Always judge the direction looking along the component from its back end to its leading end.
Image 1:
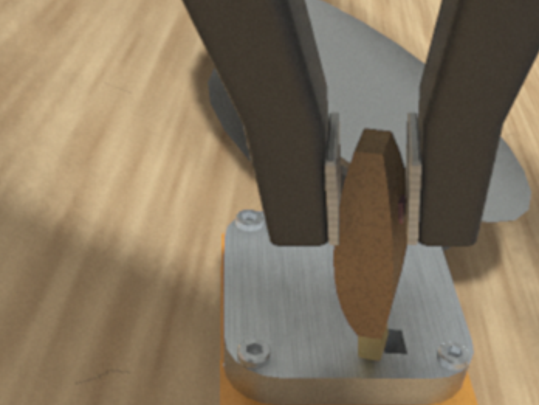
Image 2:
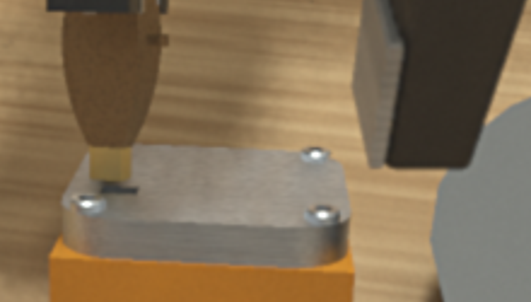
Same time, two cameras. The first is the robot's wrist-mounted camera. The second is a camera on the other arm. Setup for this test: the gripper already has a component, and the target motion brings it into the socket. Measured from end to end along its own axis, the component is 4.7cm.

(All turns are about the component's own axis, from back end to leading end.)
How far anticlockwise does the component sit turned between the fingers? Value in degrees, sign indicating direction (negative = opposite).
-12
